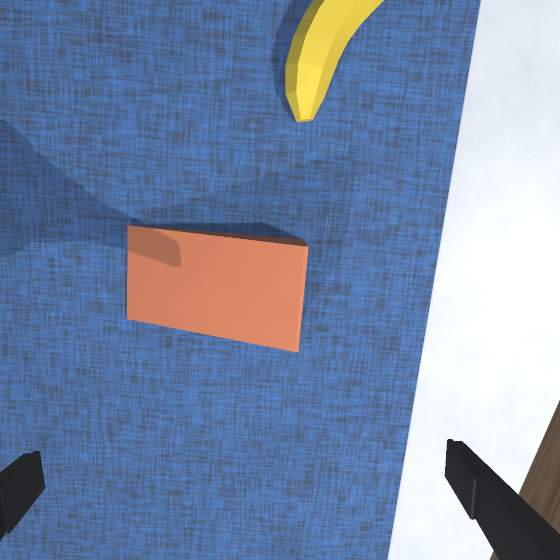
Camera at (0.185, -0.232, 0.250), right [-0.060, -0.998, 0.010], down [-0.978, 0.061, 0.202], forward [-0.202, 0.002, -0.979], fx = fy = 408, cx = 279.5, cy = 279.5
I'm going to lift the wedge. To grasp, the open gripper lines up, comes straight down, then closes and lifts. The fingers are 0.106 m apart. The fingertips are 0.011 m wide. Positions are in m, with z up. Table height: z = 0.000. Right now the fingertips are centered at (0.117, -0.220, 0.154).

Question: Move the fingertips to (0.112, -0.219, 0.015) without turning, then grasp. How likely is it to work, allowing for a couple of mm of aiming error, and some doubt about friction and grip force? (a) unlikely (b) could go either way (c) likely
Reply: a

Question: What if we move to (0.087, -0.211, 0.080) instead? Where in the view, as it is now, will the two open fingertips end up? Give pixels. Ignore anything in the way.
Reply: (127, 419) and (359, 412)

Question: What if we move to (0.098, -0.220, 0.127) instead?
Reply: (98, 464) and (411, 455)

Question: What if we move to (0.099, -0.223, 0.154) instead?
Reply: (66, 524) and (455, 513)

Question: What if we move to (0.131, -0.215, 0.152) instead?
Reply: (22, 416) and (427, 405)

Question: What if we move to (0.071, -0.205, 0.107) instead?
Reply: (93, 494) and (358, 486)
